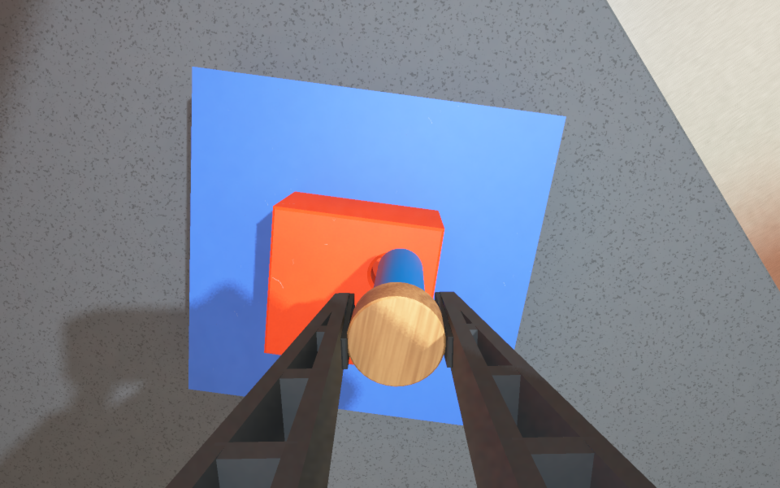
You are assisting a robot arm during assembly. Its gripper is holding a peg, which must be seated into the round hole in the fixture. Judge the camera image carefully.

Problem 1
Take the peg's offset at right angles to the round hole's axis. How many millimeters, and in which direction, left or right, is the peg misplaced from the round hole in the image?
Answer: 3 mm, right
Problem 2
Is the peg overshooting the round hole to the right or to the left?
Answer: right
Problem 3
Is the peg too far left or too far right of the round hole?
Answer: right
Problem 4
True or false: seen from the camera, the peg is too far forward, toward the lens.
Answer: True
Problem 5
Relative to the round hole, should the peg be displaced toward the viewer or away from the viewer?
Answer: Away from the viewer
